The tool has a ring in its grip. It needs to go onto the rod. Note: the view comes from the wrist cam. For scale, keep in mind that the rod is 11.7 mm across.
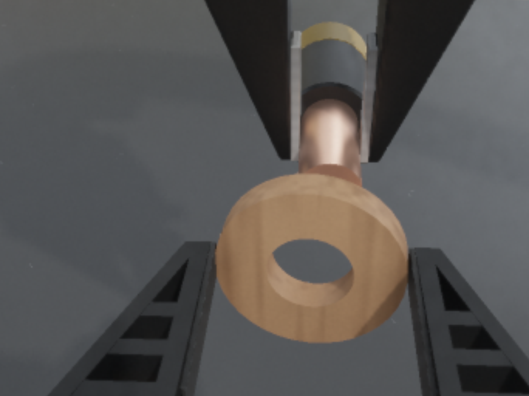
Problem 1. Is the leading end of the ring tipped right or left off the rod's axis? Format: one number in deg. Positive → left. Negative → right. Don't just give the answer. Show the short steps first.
Leading end at x=313, y=251
10 mm back along its center line: x=307, y=288
If it were straight, that would be at x=312, y=289
The difference has a component of 5.8 px left
At about 5.94 px/mm, that's 5.8 / 5.94 = 1.0 mm
Its back end leans asin(1.0 / 10) = 6° that way, so its leading end points right
So: -6
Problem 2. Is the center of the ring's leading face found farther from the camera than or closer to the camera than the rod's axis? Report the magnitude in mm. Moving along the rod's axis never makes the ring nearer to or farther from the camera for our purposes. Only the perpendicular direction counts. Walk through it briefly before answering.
Leading end at x=313, y=251, rod at x=329, y=191
Gap along the axis ≈ 6.0 mm
Pushed straight on, it lands at x=314, y=230
Its miss has a component of 39.9 px farther from the camera
Scale that way ≈ 4.42 px/mm
Offset = 39.9 / 4.42 = 9.0 mm
So: Farther, 9.0 mm
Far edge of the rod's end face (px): x=329, y=217
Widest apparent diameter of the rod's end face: 65 px
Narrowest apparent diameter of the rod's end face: 53 px
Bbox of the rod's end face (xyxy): [297, 163, 362, 217]
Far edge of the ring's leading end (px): x=313, y=318
